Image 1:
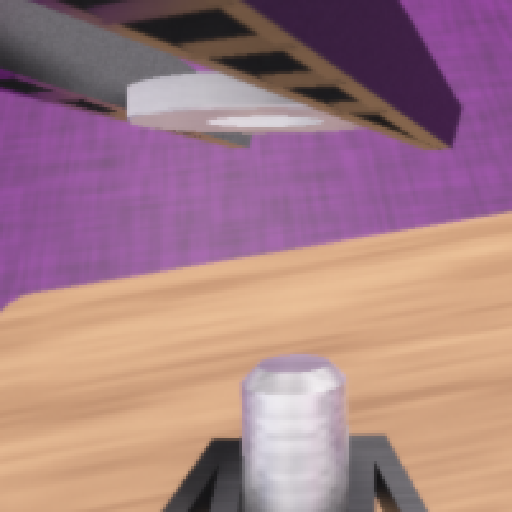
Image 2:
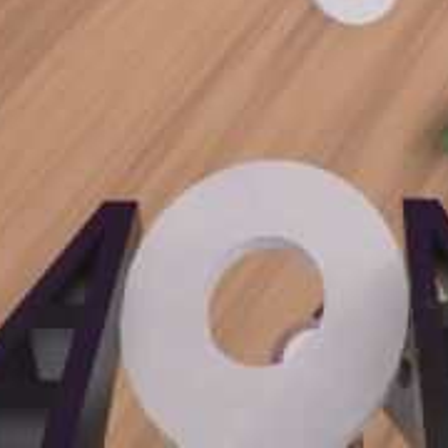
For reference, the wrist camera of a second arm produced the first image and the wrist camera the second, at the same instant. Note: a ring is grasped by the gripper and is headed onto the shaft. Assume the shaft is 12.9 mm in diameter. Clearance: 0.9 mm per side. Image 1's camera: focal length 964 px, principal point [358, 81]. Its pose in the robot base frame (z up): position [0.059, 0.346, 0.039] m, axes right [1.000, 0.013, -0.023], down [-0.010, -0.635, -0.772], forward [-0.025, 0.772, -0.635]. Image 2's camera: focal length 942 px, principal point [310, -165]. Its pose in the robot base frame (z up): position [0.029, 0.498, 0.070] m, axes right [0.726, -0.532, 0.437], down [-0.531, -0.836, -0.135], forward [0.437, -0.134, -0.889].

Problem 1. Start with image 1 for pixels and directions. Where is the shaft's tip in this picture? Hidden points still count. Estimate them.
[293, 363]
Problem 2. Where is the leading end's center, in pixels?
[265, 122]
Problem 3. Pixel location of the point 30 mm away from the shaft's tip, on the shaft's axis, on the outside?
[287, 118]
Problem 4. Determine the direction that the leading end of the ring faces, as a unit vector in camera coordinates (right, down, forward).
[0.02, 0.99, -0.14]
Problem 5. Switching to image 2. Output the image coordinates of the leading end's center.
[267, 310]
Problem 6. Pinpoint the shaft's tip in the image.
[312, 363]
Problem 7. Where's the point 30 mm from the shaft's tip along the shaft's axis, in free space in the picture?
[304, 310]
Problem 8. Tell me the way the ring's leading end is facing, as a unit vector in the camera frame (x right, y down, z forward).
[0.10, 0.70, 0.71]
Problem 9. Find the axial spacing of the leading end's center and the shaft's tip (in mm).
30 mm
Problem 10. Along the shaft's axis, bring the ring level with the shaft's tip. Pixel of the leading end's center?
[282, 362]
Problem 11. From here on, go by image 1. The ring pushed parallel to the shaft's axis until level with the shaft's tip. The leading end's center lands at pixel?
[271, 357]
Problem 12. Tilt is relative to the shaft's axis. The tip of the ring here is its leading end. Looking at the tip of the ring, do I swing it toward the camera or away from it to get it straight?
Away
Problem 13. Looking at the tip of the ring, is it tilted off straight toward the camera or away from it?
Toward
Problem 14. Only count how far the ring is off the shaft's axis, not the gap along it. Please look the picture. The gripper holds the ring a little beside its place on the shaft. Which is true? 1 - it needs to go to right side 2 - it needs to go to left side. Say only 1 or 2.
1
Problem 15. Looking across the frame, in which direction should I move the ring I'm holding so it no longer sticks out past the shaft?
To the right.
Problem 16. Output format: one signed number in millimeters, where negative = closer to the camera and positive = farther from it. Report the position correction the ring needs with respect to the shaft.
-3
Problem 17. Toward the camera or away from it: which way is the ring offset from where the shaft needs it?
Away
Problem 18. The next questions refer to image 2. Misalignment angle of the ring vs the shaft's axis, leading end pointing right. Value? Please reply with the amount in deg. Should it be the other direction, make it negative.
4
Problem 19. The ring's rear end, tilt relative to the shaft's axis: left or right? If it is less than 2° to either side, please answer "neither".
Left
